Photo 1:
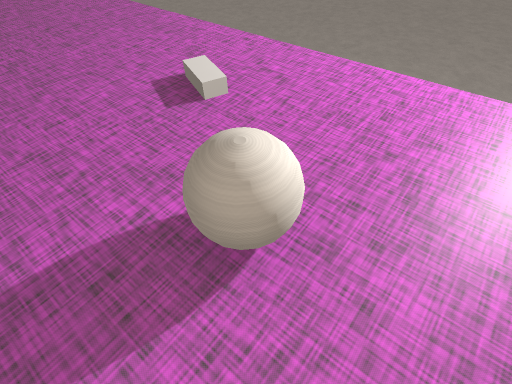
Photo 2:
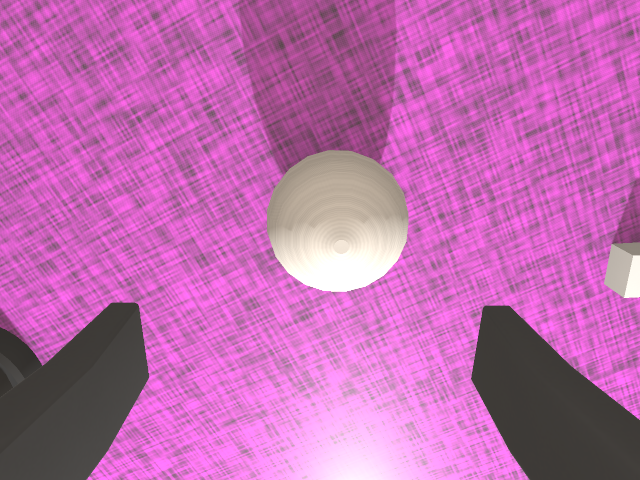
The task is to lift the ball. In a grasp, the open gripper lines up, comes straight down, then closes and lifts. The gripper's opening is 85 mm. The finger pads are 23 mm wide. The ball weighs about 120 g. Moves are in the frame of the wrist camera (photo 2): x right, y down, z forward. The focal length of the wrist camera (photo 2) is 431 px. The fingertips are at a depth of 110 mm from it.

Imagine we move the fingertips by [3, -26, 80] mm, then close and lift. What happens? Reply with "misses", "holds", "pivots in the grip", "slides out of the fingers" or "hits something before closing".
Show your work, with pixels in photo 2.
Open fingertips: [224, 241] and [417, 243]
Their height above the table: 68 mm
Way in: clear.
The fingers overlap it by 4 mm from their tips.
They meet a corner or a slope.
That's too steep for friction to hold.
Answer: slides out of the fingers
